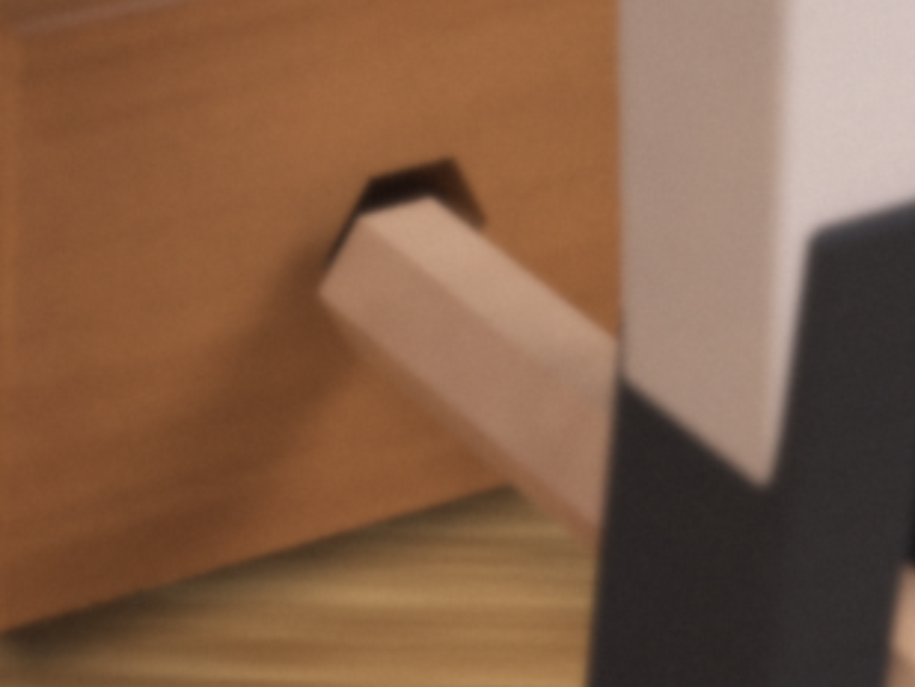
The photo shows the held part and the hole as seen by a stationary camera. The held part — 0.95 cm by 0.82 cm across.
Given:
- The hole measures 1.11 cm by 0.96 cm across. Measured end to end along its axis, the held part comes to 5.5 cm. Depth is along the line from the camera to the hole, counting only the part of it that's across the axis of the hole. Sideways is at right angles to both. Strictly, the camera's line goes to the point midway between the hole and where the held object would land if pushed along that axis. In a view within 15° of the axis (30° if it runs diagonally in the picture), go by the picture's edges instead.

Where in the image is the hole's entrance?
(406, 244)

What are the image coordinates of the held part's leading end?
(389, 271)

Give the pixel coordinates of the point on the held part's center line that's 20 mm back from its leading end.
(602, 444)

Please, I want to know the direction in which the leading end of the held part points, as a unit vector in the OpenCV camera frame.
[-0.48, -0.43, 0.77]

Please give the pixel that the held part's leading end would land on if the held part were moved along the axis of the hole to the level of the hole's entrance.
(363, 251)

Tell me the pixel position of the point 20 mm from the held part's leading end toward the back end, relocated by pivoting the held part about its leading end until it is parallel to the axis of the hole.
(604, 439)

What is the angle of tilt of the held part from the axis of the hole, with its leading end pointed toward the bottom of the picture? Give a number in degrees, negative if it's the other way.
-1

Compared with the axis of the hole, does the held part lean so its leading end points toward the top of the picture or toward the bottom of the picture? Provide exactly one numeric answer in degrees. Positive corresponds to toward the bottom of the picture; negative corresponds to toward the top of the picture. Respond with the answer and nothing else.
-1

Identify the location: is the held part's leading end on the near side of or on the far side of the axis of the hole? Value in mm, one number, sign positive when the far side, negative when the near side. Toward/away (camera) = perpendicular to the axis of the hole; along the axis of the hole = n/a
-2.3

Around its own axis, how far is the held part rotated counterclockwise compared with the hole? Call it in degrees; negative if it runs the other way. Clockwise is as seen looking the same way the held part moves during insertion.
1

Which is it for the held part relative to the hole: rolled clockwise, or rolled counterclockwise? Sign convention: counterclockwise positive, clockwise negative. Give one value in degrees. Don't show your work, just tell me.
1
